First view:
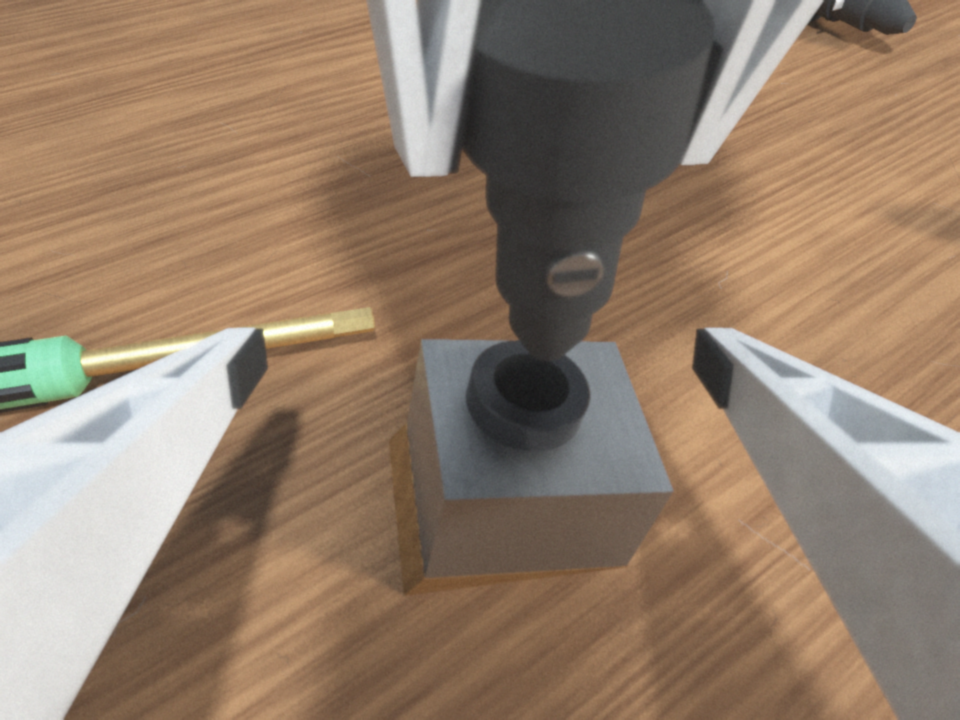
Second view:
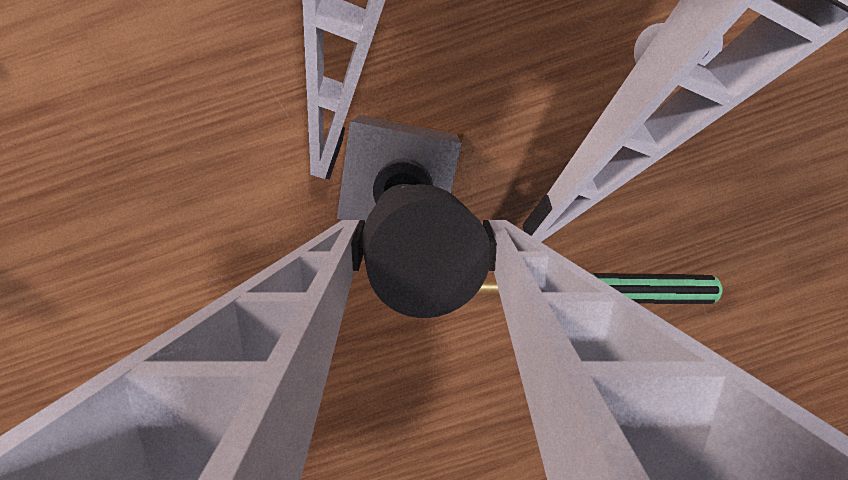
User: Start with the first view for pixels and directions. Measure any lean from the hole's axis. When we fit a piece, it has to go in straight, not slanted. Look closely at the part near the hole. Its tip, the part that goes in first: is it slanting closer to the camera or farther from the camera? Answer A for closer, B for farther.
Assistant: B
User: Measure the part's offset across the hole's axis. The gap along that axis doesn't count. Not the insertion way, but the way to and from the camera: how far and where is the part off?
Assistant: 2 mm too far from the camera
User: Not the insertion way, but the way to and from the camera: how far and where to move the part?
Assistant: 2 mm closer to the camera
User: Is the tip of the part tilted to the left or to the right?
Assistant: The tip is tilted to the right.
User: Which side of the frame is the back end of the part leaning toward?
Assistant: Left
